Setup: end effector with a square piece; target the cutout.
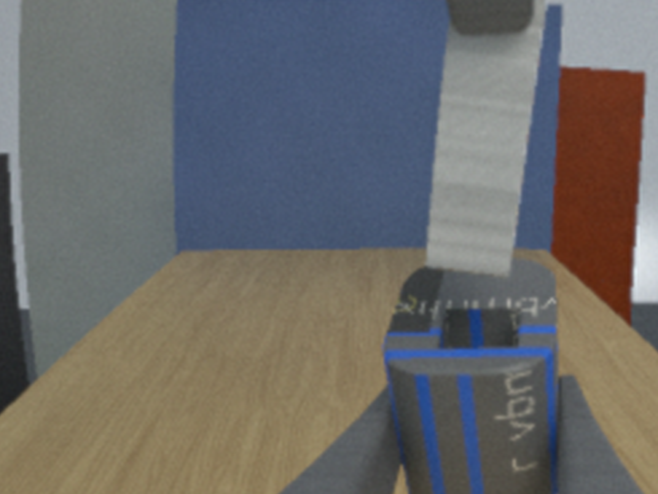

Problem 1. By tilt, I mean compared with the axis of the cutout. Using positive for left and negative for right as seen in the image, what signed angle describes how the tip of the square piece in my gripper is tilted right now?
10°
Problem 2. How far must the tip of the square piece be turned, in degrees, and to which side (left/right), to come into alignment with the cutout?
10 degrees, right
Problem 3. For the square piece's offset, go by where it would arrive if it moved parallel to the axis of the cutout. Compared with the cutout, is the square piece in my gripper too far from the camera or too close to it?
It's too close to the camera.
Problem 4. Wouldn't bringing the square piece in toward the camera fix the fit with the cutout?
No
